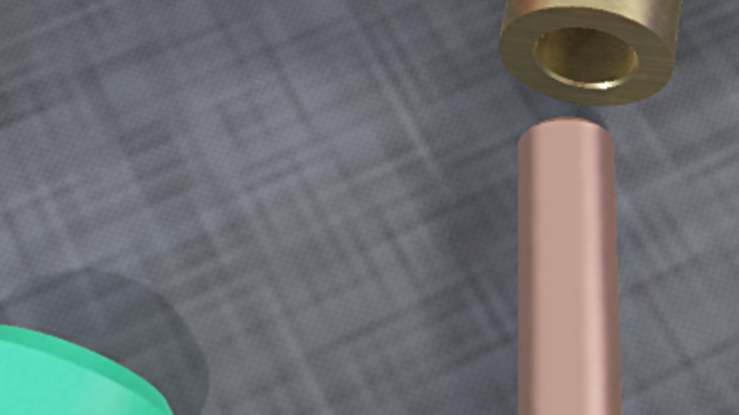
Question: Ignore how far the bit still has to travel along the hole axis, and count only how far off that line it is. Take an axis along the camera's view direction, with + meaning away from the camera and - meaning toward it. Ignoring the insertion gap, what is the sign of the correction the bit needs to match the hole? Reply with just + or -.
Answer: -
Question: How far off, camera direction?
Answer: 1 mm too far from the camera.
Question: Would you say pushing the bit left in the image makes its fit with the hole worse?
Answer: Yes
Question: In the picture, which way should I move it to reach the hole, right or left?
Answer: right
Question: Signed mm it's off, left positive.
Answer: 1 mm
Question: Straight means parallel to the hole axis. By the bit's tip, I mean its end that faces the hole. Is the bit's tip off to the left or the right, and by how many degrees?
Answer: The left, 8.3°
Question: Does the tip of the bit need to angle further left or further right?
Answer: Further right
